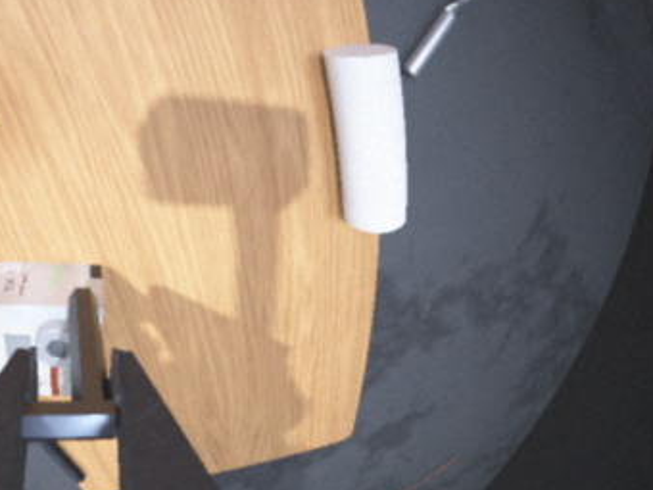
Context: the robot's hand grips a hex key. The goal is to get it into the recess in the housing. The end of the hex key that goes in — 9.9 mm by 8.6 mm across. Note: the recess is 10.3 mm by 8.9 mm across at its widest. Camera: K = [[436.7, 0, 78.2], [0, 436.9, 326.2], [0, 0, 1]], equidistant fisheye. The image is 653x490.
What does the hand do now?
Tilt the hex key's rear end 4° left and 7° to the far side, pivoting on its tip. Shift the hex key 6.9 mm left and 26.3 mm to the far side. Then guide it straight in.
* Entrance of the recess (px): [59, 350]
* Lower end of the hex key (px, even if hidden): [82, 297]
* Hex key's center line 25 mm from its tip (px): [85, 339]
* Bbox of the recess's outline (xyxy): [46, 341, 71, 358]
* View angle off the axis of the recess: 44°
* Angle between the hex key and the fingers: 5°
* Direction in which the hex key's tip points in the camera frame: [-0.04, -0.55, 0.83]
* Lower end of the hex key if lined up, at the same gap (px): [58, 351]
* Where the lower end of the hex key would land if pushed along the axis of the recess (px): [82, 296]
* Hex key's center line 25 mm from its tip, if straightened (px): [79, 347]
